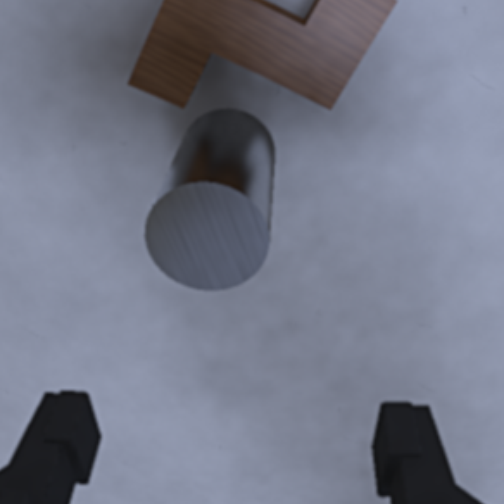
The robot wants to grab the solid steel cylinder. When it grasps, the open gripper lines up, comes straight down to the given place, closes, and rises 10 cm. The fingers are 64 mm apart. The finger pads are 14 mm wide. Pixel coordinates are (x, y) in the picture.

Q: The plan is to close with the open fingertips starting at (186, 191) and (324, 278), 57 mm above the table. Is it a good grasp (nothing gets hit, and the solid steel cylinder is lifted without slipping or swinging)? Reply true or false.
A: false
